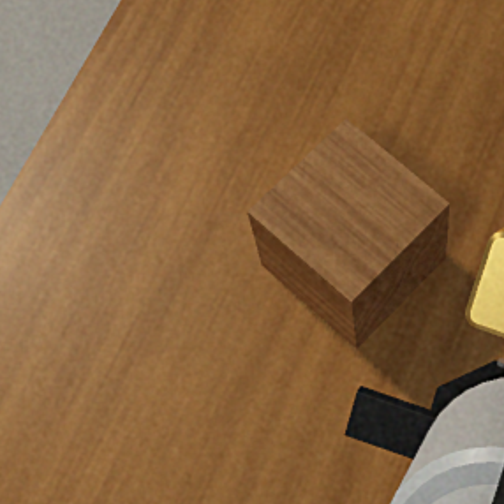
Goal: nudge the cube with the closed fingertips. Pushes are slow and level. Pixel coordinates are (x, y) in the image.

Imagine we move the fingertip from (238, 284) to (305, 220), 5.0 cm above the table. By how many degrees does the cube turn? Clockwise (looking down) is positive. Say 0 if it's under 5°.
15
